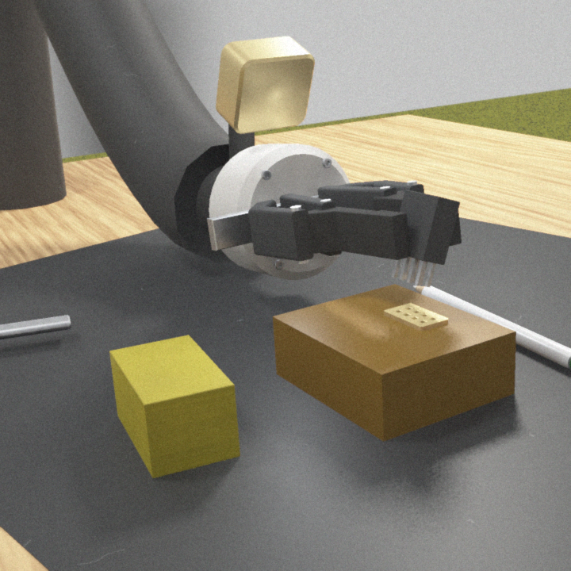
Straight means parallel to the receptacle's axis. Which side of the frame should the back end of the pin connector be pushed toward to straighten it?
Left

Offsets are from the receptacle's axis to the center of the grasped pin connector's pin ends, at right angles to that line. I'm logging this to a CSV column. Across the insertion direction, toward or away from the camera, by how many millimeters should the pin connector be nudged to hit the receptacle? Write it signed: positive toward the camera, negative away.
2.5

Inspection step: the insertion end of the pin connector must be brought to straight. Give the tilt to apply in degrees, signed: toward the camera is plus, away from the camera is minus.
-14°

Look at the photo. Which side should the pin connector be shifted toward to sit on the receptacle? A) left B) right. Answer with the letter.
B

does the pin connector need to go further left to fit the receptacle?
no

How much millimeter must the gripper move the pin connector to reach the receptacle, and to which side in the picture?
1.8 mm to the right
